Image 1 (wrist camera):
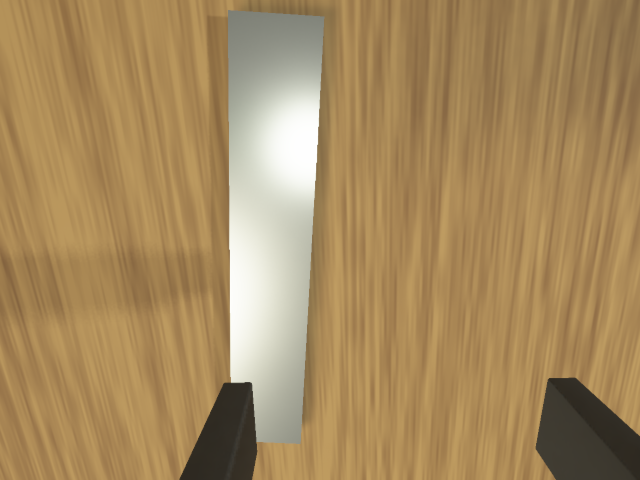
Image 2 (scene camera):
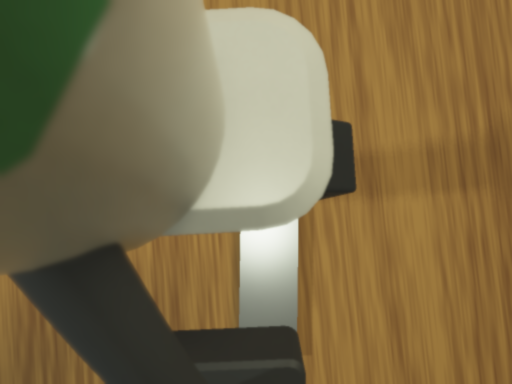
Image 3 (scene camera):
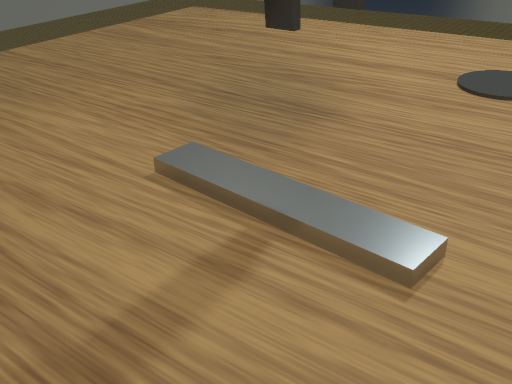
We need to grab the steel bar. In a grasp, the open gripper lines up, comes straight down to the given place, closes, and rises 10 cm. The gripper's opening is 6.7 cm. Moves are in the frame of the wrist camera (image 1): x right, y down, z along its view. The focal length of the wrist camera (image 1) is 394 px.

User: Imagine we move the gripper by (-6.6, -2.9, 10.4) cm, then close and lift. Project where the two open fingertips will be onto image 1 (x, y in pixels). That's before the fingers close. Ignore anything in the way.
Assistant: (157, 266) and (291, 264)

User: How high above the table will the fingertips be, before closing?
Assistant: 0.8 cm

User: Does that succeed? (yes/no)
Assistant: no
